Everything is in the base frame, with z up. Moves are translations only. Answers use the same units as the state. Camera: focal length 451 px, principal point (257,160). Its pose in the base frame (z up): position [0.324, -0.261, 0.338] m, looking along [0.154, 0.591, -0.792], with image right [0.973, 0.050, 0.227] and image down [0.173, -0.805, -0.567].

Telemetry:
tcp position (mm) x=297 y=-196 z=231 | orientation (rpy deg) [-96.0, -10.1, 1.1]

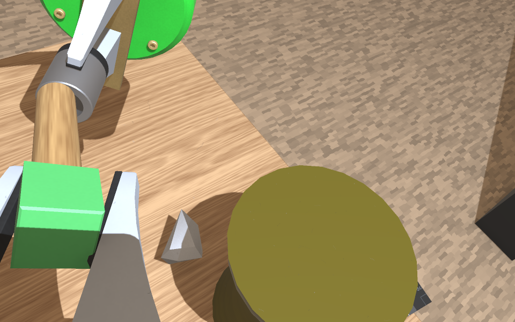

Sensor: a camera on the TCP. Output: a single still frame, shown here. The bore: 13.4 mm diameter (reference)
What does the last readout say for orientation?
[-96.0, -10.1, 1.1]
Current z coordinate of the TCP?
231
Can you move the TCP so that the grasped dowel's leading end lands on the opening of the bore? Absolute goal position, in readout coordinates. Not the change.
x=298 y=-192 z=225
